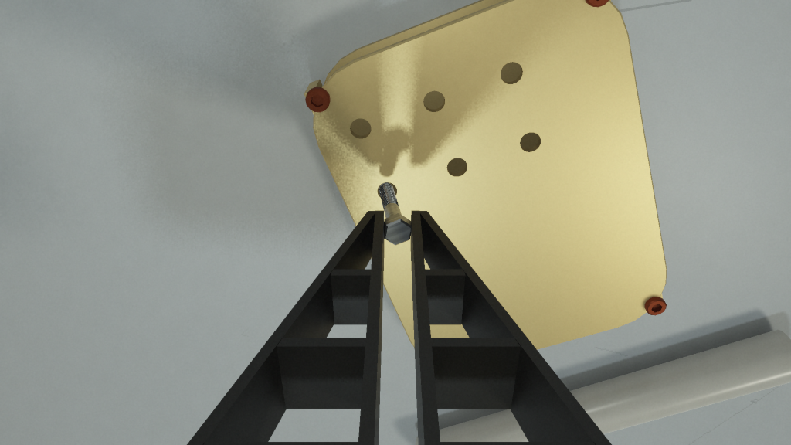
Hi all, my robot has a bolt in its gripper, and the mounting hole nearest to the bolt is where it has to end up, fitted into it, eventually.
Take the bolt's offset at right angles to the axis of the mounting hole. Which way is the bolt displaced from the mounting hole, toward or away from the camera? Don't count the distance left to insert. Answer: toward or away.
toward

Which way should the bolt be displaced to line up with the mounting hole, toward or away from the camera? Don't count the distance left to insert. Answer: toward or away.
away

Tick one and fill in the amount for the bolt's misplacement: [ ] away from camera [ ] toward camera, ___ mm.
Toward camera, 3.5 mm

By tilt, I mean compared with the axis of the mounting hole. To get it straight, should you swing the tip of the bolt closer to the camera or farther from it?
farther

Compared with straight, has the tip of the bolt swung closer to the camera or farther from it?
closer

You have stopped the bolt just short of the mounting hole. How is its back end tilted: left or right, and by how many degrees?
Right, 8.1°

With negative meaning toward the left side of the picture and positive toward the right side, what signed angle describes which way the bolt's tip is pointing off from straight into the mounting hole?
-8.1°
